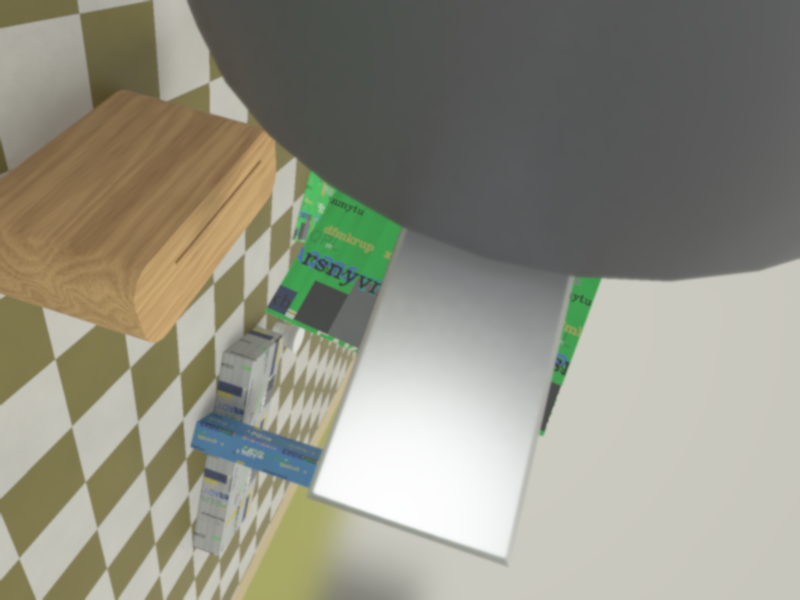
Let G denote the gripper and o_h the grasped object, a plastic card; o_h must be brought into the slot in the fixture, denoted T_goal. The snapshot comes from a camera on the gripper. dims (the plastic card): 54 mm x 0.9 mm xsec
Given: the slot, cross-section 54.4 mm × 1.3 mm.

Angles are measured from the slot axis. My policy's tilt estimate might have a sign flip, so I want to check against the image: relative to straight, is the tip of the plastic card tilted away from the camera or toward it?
The tip is tilted away from the camera.
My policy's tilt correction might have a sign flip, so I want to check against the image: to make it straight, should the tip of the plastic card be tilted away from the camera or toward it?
The tip should be tilted toward the camera.
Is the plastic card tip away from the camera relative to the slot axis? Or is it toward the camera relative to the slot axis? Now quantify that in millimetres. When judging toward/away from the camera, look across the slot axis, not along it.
Away, 0.2 mm
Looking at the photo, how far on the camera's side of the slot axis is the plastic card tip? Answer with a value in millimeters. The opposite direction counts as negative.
-0.2
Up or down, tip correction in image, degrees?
Down 5.8°
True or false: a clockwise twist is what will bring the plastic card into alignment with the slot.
True
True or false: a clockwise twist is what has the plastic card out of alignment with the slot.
False
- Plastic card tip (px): (308, 237)
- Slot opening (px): (222, 206)
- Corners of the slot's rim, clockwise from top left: (259, 160), (259, 163), (178, 262), (177, 259)
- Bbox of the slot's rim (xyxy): [177, 160, 259, 262]
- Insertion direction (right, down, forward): [-0.95, -0.29, 0.10]
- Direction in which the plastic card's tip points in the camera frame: [-0.90, -0.38, 0.19]
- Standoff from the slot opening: 29.2 mm
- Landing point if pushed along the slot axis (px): (221, 211)
